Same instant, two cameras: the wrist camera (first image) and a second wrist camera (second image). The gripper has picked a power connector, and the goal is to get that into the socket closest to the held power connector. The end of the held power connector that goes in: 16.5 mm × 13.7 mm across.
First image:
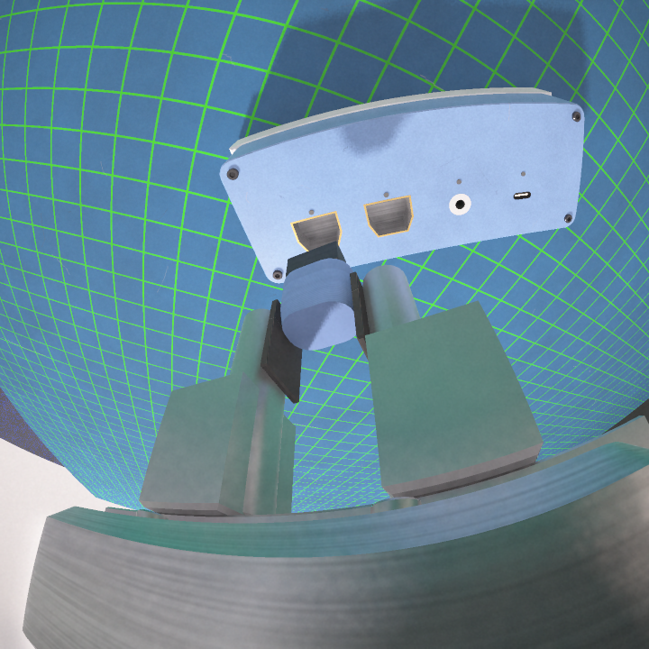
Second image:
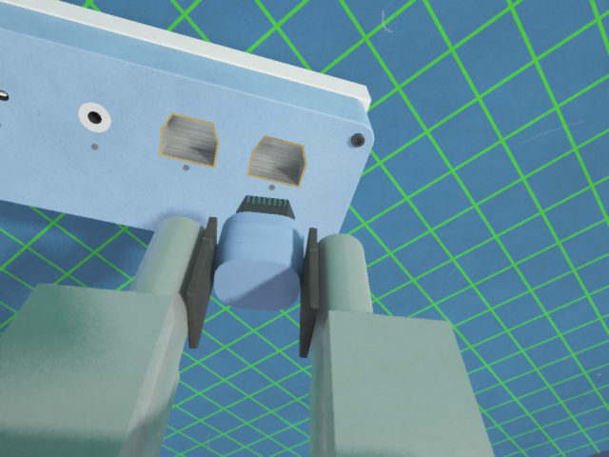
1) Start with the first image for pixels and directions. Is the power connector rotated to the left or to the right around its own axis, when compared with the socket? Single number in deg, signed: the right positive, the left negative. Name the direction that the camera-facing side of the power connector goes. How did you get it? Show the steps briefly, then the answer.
Across its tip, its midline runs from (297, 274) to (344, 257)
Matched to the socket, that would run from (296, 271) to (345, 260)
So it's rolled about 8° to the left
Answer: -8
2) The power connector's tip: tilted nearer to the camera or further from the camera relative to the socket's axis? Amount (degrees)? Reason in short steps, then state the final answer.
If it were straight, the power connector would be seen about 34° from end-on
It's seen about 34° from end-on
Its rear end leans 34 - 34 = 0°
Answer: 0°
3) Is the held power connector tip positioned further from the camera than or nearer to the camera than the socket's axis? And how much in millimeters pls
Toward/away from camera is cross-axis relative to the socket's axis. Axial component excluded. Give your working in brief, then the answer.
The first image: tip at (320, 265), socket at (318, 233)
The second image: tip at (265, 217), socket at (278, 161)
Let g be the gap along the axis, d the offset away from the first image's camera, and s the offset to the right in the first image
s ≈ 0.6 mm
In the first image it looks 10.4 mm out along the axis: 0.48 g + 0.88 d = 10.4
In the second image it looks 15.8 mm out along the axis: 0.45 g - 0.82 d - 0.36 s = 15.8
Solving: g = 28.7 mm, d = -3.8 mm
Answer: 3.8 mm nearer
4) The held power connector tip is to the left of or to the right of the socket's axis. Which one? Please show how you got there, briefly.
Tip at (320, 265), socket at (318, 233)
Gap along the axis ≈ 28.6 mm
Pushed straight in, it lands at (320, 225)
Its miss has a component of 1.6 px to the right
Scale that way ≈ 2.53 px/mm
Offset = 1.6 / 2.53 = 0.6 mm
Answer: Right
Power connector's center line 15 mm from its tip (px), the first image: (320, 295)
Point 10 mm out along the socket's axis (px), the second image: (277, 176)
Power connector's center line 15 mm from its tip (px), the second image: (261, 251)
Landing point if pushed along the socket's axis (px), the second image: (271, 169)
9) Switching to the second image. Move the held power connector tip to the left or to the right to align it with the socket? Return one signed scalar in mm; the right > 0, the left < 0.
2.1
